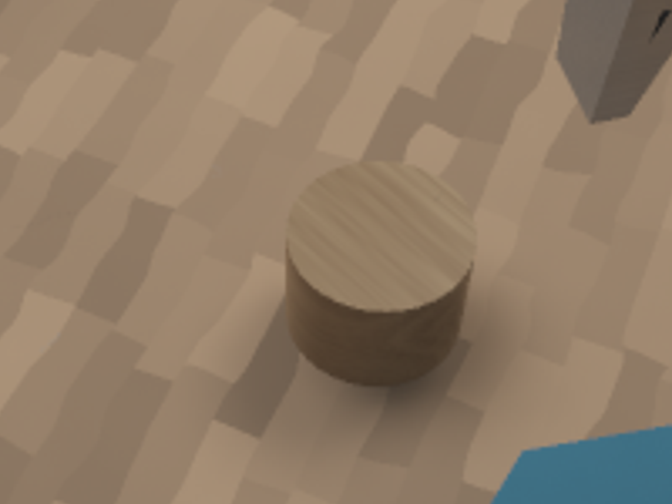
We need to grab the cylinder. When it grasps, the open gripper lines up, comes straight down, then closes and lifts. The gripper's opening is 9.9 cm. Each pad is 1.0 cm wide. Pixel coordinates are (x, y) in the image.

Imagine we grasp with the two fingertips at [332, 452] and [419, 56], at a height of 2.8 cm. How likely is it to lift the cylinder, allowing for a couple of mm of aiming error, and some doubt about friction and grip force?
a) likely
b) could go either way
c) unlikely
b
